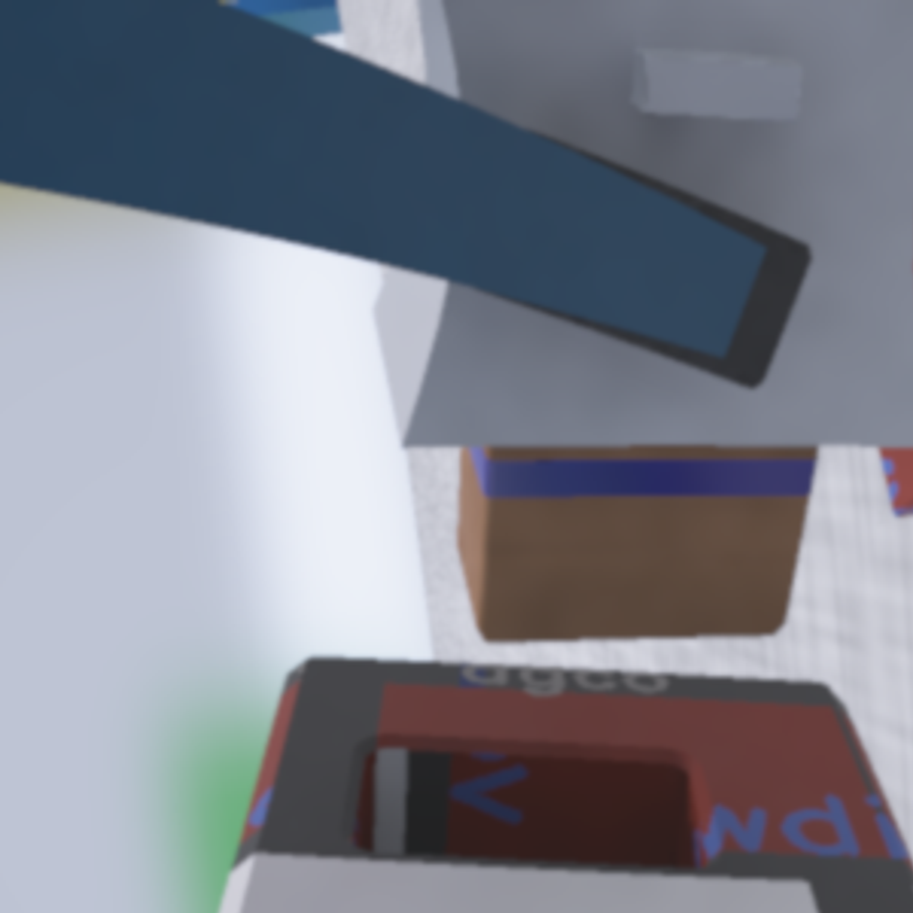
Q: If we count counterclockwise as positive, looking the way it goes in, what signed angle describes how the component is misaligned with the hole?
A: 8°

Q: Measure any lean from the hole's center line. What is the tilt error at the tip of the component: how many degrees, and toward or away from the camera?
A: 9° away from the camera

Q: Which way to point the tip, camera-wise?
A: Toward the camera.

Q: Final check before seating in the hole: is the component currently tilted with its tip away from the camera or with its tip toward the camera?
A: It is tilted with its tip 9° away from the camera.

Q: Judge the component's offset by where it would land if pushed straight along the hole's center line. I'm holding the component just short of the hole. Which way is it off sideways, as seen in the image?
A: Right.

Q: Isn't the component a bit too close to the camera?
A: No

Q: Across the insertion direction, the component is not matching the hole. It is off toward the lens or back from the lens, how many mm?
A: Back from the lens, 7.7 mm.

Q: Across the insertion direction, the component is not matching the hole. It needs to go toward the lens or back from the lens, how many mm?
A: Toward the lens, 7.7 mm.

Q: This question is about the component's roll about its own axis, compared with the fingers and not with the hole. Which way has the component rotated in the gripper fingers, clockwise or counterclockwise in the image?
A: Clockwise
